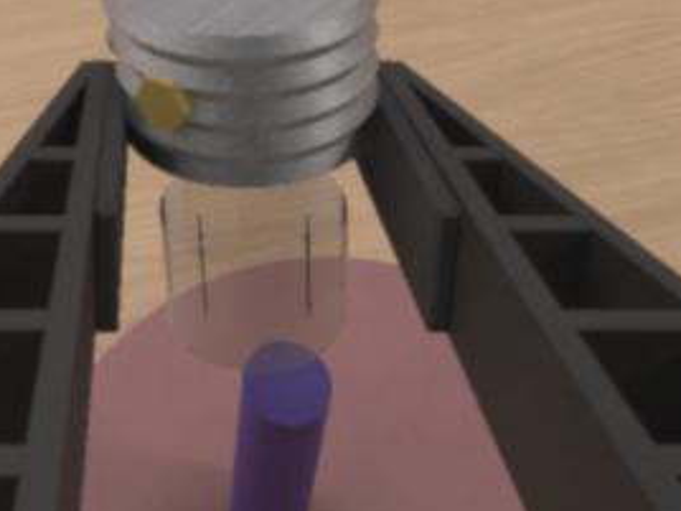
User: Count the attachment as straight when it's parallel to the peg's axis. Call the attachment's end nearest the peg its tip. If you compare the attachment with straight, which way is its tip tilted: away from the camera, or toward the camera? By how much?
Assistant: Toward the camera, 12.5 degrees

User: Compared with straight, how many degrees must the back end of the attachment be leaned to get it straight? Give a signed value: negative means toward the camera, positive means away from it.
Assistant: -12.5°

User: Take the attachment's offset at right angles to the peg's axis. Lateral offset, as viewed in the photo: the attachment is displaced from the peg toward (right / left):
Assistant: Left

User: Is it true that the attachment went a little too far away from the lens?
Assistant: No

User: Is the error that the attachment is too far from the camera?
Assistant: No

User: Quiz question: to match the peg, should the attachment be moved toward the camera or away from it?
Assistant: Away from it

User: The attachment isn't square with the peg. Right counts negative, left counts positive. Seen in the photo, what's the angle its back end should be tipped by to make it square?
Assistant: -7.1°

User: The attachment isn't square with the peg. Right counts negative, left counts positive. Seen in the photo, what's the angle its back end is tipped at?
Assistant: 7.1°
